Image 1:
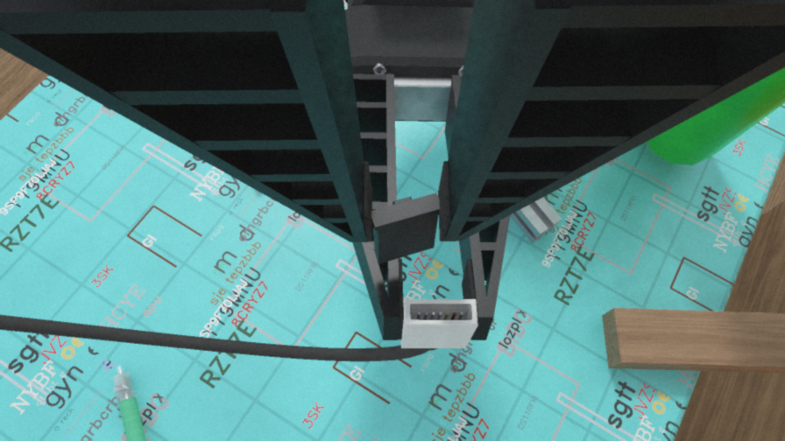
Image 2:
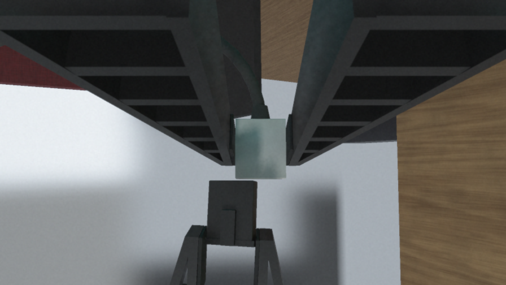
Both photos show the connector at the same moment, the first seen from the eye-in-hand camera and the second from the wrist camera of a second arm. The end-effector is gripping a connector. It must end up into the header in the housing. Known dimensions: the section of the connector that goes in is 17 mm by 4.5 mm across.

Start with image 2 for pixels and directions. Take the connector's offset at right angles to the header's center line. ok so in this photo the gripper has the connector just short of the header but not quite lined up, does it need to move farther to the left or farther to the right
farther to the right

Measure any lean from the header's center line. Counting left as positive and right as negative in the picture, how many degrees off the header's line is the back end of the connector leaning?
1.8°

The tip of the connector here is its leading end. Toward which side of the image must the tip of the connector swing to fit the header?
Left

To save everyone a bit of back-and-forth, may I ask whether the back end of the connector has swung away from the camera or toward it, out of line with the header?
Toward

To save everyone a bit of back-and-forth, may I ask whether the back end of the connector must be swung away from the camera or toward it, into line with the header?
Away

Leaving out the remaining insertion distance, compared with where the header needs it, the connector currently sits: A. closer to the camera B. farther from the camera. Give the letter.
A

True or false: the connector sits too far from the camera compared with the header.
False

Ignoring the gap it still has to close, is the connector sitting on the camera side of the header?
Yes
